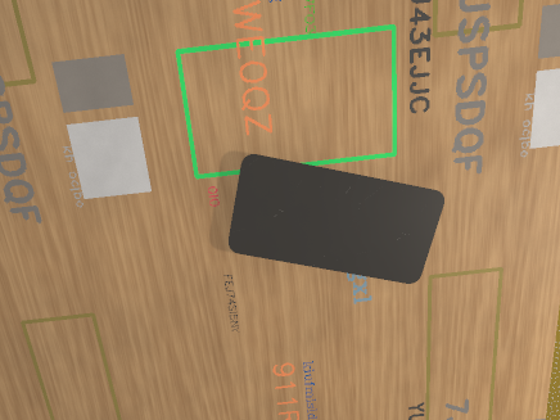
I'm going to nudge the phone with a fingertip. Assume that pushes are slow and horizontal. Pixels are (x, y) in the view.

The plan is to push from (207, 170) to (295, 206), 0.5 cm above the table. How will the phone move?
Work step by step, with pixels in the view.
In the view, it goes mostly right.
The center of mass is at (334, 221).
The push's line passes through the center of mass.
Pushing right, through the center of mass, slides it with almost no turn.
Answer: It slides along with almost no turn.
